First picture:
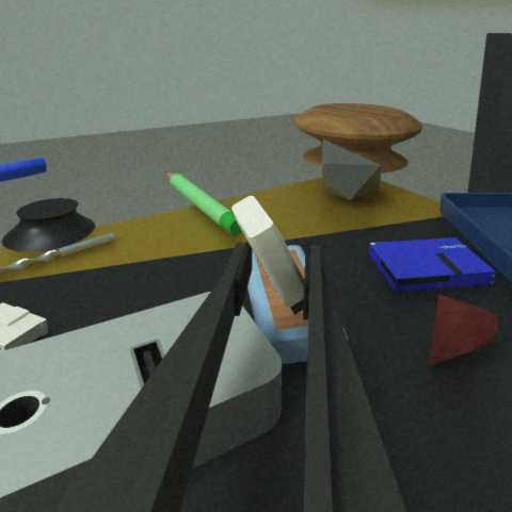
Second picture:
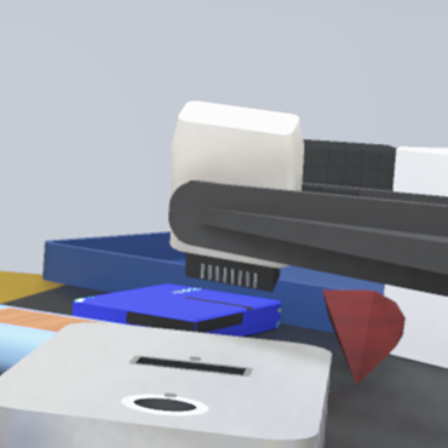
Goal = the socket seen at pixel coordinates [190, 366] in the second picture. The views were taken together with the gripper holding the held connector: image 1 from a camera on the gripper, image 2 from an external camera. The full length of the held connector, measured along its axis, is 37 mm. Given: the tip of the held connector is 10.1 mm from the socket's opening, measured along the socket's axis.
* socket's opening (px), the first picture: [151, 364]
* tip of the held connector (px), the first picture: [292, 293]
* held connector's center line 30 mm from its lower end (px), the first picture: [259, 230]
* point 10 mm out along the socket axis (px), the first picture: [149, 335]
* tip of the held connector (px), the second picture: [232, 276]
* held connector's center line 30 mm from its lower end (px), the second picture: [237, 147]
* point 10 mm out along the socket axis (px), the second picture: [195, 309]
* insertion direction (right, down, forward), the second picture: [-0.06, 0.99, 0.09]
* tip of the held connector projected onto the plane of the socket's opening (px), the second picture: [228, 325]
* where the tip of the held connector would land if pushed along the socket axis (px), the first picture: [292, 319]

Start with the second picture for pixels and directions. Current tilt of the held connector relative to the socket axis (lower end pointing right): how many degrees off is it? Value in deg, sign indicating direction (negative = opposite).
2

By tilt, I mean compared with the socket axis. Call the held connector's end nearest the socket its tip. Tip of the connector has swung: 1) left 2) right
2

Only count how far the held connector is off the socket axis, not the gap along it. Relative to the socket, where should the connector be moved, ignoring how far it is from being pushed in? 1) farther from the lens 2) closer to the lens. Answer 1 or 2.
2

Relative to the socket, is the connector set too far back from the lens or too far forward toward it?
Too far back from the lens, 47.8 mm.

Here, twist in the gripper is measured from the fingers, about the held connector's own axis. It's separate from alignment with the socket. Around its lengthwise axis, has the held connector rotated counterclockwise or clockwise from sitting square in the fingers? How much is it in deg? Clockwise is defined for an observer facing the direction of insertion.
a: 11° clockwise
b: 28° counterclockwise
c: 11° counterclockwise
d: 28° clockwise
b

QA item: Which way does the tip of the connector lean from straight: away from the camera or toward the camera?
The tip leans 26° away from the camera.

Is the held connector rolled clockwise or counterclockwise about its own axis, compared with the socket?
clockwise

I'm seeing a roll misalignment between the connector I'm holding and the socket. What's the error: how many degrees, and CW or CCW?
8° CW

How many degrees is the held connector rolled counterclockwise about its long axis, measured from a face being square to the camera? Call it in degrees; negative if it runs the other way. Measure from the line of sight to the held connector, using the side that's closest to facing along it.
-14
